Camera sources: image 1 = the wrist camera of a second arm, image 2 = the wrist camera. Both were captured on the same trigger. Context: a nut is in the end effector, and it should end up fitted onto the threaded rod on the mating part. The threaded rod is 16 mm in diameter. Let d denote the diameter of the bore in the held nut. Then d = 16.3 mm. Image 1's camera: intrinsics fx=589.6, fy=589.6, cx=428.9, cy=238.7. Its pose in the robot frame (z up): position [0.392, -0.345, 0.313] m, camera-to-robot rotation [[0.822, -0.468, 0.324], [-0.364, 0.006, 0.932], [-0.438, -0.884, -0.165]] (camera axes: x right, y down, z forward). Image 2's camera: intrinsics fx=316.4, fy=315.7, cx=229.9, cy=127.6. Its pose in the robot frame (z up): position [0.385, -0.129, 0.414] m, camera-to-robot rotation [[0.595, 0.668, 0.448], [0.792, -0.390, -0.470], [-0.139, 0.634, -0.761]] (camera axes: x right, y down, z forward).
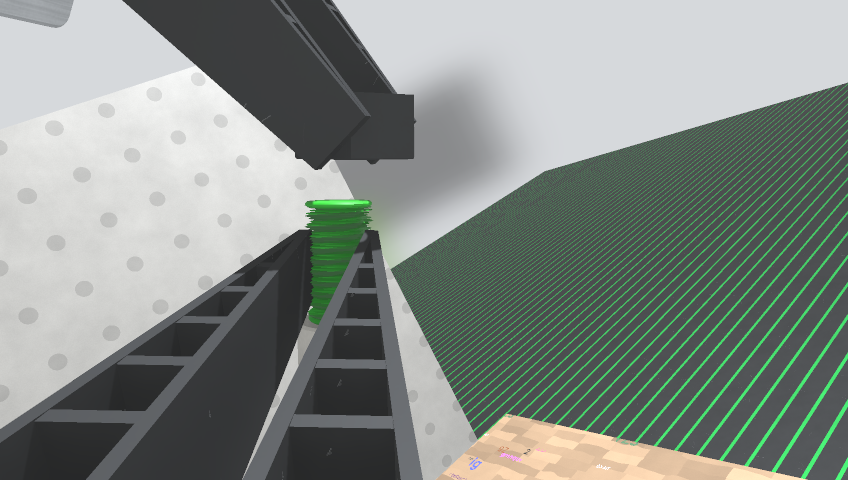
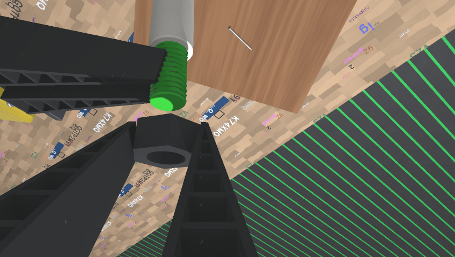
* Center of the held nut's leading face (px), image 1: (358, 158)
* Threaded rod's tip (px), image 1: (338, 200)
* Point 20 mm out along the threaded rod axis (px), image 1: (336, 113)
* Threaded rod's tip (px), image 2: (167, 102)
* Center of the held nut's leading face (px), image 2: (168, 128)
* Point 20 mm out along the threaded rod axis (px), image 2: (165, 145)
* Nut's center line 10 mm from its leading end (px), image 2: (166, 150)
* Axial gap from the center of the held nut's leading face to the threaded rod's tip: 10 mm
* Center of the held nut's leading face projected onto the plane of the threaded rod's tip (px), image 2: (170, 108)
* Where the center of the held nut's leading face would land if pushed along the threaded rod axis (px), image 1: (358, 201)
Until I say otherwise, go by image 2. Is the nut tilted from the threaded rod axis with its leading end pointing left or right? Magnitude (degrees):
Right, 2.2 degrees
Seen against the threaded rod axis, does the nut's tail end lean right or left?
Left
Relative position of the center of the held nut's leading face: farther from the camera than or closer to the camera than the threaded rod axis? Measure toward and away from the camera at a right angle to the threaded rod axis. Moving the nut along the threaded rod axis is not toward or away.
Farther
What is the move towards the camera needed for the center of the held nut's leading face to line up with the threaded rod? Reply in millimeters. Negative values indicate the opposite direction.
5
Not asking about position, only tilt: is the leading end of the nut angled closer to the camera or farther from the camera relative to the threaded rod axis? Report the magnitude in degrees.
Closer, 1.6 degrees
